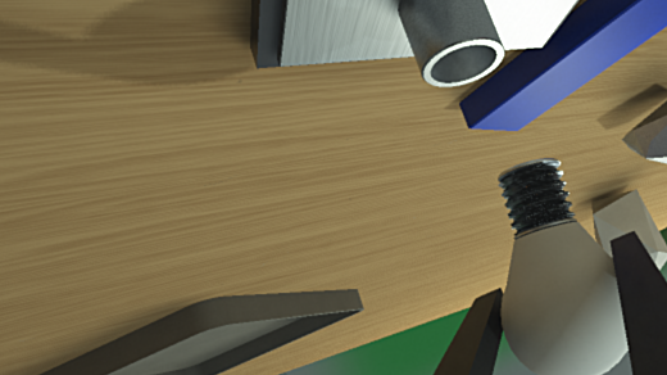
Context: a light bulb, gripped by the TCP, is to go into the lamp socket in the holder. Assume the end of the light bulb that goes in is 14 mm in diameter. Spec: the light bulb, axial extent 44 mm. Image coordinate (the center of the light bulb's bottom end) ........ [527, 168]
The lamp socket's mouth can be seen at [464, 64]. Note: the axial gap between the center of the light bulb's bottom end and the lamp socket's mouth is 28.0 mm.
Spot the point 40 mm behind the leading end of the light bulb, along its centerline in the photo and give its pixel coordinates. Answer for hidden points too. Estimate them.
[582, 356]
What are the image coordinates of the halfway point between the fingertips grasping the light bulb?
[558, 271]
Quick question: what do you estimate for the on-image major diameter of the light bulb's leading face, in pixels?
64 px
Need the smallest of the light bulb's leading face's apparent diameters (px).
14 px
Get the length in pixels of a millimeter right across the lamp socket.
4.5
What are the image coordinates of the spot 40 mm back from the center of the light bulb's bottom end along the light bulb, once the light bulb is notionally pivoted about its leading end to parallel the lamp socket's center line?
[601, 350]
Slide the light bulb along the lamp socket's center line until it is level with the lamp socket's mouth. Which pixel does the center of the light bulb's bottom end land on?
[481, 53]
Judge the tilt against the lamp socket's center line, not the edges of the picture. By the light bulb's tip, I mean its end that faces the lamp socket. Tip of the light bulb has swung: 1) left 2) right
2
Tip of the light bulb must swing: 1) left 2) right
1
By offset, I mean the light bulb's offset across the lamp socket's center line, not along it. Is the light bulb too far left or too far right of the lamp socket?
right
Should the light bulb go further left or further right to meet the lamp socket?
left
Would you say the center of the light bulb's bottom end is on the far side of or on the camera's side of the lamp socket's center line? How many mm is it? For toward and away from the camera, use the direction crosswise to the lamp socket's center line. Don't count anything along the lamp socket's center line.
Camera's side, 1.9 mm
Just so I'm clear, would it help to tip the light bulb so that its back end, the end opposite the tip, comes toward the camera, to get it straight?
Yes
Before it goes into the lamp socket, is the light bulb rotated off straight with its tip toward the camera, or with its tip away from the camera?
It's rotated with its tip toward the camera.
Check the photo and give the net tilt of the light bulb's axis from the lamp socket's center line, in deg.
6 degrees
